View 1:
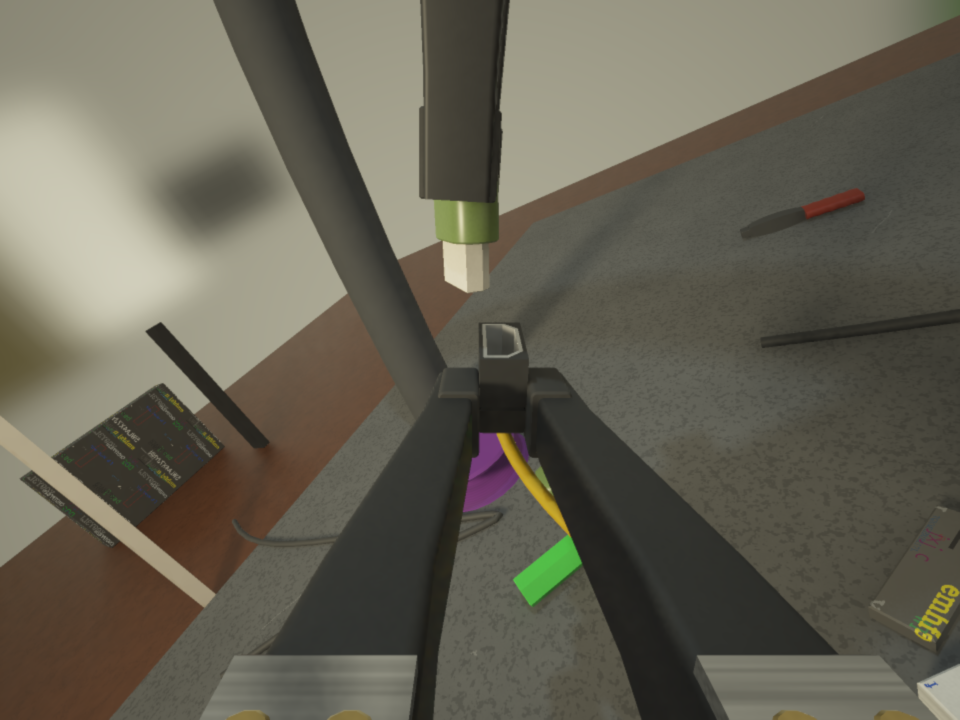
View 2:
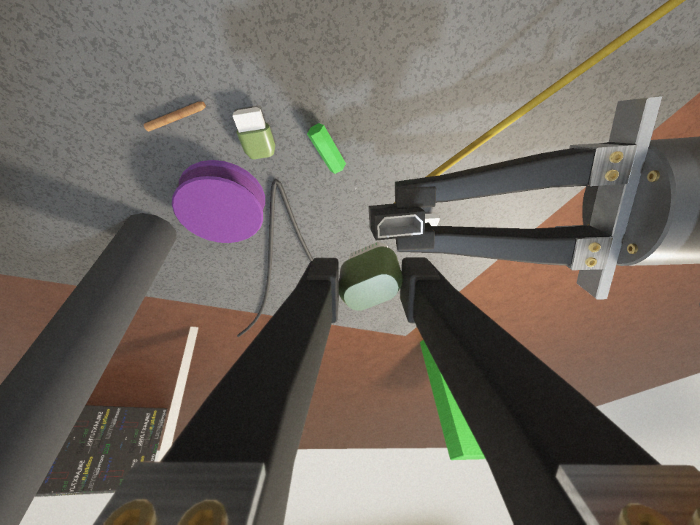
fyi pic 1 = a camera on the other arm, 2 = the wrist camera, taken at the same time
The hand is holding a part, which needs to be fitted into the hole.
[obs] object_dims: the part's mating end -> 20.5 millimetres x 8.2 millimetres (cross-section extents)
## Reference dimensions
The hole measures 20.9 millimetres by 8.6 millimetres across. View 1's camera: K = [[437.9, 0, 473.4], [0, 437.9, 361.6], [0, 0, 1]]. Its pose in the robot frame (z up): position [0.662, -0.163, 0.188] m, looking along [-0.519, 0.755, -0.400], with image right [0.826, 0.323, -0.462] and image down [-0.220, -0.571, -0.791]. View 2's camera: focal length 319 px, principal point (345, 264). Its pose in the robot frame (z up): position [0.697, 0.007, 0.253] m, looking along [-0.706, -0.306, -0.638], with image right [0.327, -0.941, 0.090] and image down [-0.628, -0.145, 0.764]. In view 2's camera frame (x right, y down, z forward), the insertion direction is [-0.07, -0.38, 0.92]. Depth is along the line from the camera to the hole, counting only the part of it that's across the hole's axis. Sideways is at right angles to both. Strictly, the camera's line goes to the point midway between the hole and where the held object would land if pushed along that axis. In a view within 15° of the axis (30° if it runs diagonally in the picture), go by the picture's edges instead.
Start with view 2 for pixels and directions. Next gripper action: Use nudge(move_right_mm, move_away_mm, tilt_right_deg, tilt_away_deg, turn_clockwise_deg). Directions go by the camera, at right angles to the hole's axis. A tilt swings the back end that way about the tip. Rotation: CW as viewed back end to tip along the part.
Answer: nudge(20.4, -0.7, 6, 1, 21)
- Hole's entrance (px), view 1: (501, 339)
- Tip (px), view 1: (467, 285)
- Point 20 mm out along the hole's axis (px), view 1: (503, 268)
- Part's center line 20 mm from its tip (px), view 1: (465, 216)
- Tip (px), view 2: (367, 254)
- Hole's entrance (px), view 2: (400, 226)
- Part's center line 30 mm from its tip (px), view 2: (370, 284)
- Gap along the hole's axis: 10.0 mm
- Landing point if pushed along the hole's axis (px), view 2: (365, 247)
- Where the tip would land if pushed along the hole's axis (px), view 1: (468, 316)
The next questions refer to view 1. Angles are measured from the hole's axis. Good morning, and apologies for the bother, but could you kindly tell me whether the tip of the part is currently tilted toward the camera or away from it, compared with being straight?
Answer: Toward
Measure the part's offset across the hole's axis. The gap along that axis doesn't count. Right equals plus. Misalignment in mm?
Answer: -10.0 mm
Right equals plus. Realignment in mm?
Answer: 10.0 mm
